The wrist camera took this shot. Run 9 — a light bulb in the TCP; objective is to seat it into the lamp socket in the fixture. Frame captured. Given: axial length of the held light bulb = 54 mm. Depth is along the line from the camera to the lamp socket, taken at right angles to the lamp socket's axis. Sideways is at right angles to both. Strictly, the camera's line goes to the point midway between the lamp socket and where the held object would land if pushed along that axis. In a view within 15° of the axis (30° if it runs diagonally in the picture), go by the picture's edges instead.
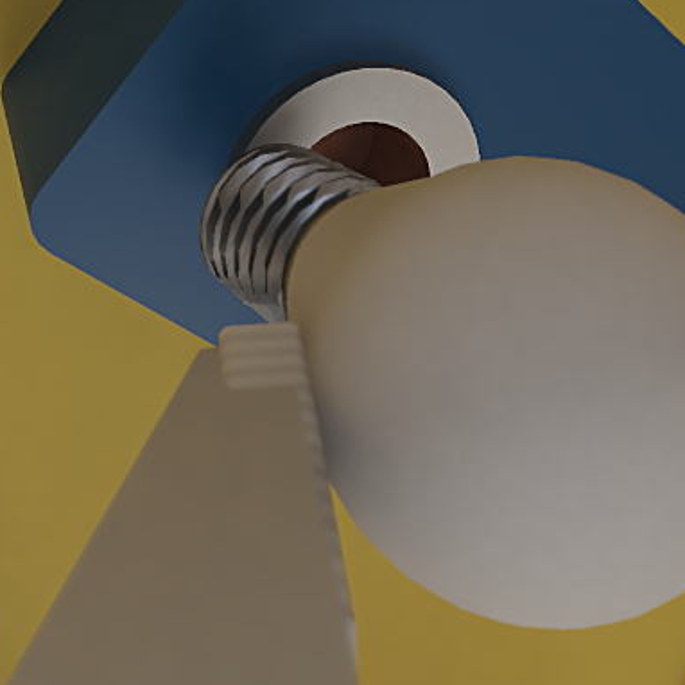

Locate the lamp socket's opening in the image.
(358, 194)
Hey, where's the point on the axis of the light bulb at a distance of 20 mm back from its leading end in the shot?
(385, 291)
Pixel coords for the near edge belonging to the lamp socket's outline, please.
(318, 141)
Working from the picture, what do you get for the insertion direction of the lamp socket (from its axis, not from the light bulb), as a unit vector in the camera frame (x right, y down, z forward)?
[-0.27, -0.34, 0.90]
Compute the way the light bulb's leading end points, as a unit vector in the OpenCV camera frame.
[-0.50, -0.23, 0.84]
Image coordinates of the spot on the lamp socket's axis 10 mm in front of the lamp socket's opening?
(394, 235)
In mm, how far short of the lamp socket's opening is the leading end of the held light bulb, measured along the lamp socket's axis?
7.0 mm
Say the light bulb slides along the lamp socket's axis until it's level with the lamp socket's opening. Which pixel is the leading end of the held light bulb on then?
(246, 188)
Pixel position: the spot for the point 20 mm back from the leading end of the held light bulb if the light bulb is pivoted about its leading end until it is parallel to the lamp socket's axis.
(335, 319)
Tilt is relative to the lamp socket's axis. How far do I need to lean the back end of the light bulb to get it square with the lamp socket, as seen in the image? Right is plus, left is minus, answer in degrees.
-14°
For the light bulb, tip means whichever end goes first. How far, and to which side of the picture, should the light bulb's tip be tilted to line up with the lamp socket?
14° to the right
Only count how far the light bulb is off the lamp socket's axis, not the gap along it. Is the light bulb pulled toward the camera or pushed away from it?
pulled
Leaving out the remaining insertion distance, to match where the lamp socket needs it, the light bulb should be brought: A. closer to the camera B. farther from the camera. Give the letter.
B
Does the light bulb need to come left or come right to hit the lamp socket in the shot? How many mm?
Right, 9.5 mm
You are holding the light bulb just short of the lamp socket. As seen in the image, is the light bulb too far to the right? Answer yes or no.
No
